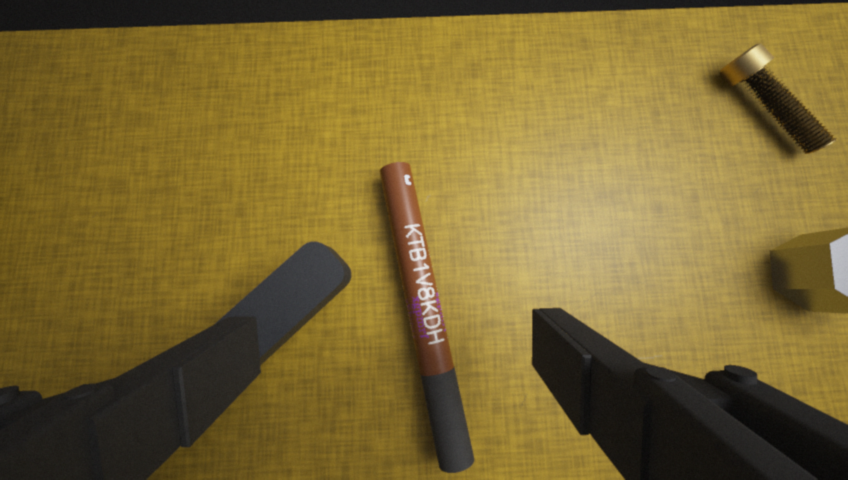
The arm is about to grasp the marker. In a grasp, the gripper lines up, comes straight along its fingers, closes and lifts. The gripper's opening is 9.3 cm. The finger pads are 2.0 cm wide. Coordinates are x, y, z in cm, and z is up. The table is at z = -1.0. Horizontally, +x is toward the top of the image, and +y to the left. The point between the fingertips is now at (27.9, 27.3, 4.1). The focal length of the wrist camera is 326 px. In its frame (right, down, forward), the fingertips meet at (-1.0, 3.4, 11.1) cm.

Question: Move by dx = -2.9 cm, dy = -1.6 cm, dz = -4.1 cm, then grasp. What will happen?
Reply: It's held firmly, and lifts cleanly.

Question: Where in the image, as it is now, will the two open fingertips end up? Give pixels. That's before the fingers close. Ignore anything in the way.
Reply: (335, 395) and (540, 389)
